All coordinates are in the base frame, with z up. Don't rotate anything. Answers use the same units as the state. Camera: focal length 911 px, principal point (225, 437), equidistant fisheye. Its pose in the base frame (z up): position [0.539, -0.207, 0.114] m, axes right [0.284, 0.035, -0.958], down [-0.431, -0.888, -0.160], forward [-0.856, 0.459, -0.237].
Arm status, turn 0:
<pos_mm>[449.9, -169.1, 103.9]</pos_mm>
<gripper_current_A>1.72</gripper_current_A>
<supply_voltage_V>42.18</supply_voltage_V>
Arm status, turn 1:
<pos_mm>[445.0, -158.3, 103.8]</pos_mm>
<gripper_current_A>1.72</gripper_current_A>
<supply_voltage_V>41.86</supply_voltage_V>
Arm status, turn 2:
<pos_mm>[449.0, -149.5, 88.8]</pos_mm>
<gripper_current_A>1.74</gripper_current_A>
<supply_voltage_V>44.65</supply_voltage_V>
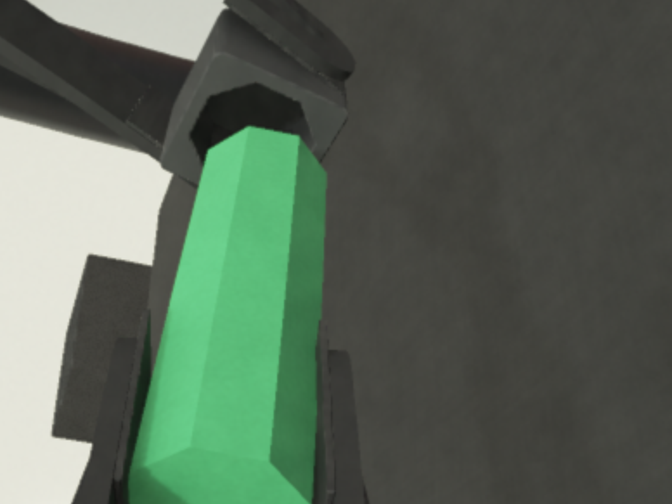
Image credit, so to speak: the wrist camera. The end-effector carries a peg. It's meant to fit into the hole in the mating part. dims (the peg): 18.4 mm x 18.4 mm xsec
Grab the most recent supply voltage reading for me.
44.65 V
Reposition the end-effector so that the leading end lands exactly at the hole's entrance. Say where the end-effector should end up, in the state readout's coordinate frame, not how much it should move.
[442.8, -133.9, 88.9]
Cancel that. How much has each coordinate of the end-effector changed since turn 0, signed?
[-0.9, 19.6, -15.1]
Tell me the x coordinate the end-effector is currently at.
449.0
